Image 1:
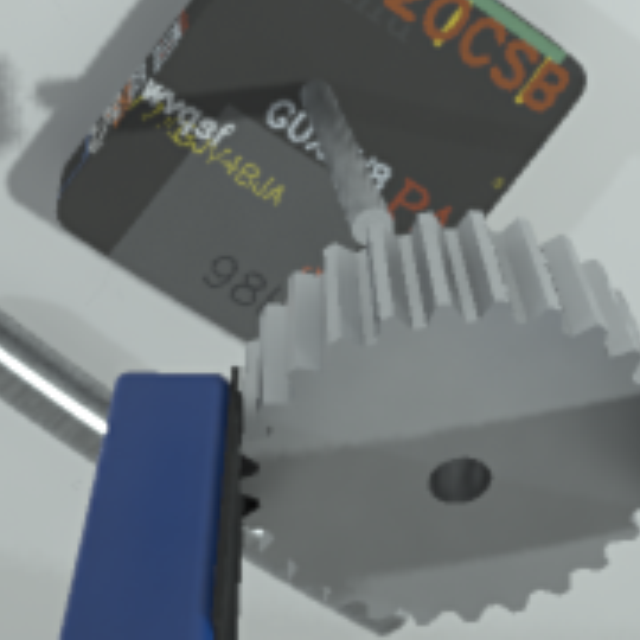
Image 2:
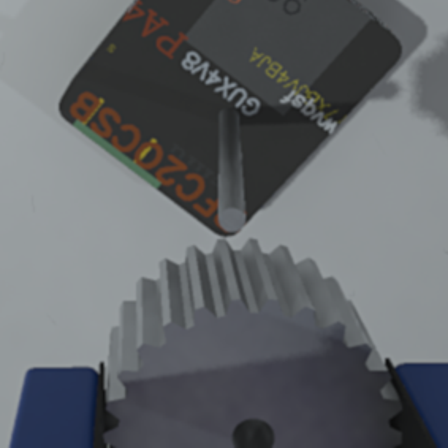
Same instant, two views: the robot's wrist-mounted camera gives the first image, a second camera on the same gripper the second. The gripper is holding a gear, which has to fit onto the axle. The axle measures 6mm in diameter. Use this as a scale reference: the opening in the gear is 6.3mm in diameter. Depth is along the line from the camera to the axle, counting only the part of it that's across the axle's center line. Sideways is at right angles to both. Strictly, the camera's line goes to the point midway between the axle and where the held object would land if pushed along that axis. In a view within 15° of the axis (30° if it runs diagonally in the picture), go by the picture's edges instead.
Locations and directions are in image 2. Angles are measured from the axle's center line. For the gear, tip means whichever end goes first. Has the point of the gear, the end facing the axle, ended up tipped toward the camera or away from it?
Away from it
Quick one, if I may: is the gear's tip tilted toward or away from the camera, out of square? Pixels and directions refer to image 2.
Away
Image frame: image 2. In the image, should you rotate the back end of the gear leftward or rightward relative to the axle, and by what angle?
Leftward, 7°
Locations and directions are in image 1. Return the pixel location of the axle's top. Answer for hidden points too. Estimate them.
(372, 227)
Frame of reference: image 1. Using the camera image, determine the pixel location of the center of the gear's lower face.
(441, 379)
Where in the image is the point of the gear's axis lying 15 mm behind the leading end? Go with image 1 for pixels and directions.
(457, 464)
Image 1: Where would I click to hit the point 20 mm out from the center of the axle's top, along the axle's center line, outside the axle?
(400, 291)
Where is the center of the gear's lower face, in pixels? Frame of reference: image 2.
(236, 358)
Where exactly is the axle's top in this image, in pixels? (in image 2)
(232, 220)
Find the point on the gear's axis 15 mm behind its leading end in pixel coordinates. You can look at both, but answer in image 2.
(250, 424)
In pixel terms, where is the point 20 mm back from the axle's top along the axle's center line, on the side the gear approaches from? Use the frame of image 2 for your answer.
(233, 272)
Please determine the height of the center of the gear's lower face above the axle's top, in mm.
43.4 mm
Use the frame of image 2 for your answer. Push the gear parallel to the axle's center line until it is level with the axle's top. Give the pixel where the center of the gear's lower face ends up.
(232, 222)
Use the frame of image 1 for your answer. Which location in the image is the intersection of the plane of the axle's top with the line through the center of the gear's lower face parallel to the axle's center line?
(372, 223)
